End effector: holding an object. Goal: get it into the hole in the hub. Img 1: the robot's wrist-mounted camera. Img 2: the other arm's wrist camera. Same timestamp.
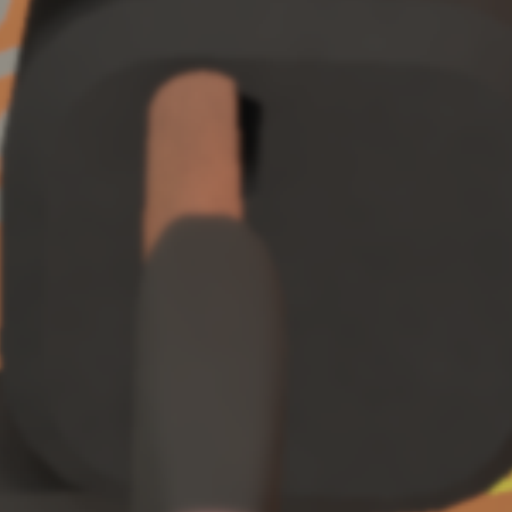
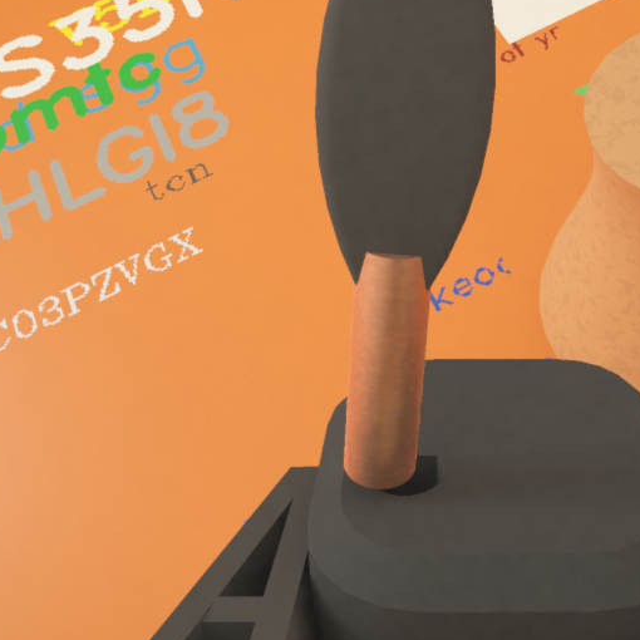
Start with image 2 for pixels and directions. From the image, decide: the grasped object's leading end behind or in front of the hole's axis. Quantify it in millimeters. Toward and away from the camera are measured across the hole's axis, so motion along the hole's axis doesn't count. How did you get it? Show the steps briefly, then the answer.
Image 2: leading end at [379, 467], hole at [406, 470]
Image 1: leading end at [201, 119], hole at [225, 146]
Let g be the gap along the axis, d the offset away from image 2's camera, and s the offset to the right in image 2
s ≈ -1.8 mm
In image 2 it looks 0.3 mm out along the axis: 0.79 g + 0.61 d + 0.01 s = 0.3
In image 1 it looks -1.0 mm across the axis (right is positive): 1.0 d = -1.0
Solving: g = 1.2 mm, d = -1.0 mm
=> In front, 1.0 mm
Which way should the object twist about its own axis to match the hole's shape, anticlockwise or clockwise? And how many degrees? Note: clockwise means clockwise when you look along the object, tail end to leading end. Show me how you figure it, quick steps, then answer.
Across its leading end, its midline runs from [344, 464] to [415, 469]
Matched to the hole, that would run from [344, 464] to [415, 469]
So it's rolled about 0°
=> 0°
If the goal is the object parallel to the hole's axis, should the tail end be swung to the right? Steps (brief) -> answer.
Leading end at [379, 467]
30 mm back along its center line: [410, 27]
If it were straight, that would be at [361, 26]
The difference has a component of 49.2 px to the right
At about 17.97 px/mm, that's 49.2 / 17.97 = 2.7 mm
Its tail end leans asin(2.7 / 30) = 5° that way, so its leading end points to the left
=> No
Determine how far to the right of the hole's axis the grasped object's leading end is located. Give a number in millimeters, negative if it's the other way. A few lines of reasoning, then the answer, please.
Leading end at [379, 467], hole at [406, 470]
Gap along the axis ≈ 1.2 mm
Pushed straight in, it lands at [380, 481]
Its miss has a component of 26.2 px to the left
Scale that way ≈ 14.62 px/mm
Offset = 26.2 / 14.62 = 1.8 mm
=> -1.8
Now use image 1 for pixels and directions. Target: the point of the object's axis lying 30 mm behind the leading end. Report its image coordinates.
[208, 474]
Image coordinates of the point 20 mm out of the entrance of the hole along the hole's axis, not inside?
[232, 321]
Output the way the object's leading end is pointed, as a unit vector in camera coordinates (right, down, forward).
[0.01, -0.41, 0.91]
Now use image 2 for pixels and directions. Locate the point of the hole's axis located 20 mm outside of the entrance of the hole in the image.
[398, 203]
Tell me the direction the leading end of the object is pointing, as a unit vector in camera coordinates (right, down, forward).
[-0.09, 0.92, 0.39]
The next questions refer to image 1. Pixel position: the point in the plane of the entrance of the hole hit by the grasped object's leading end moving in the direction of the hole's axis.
[201, 110]
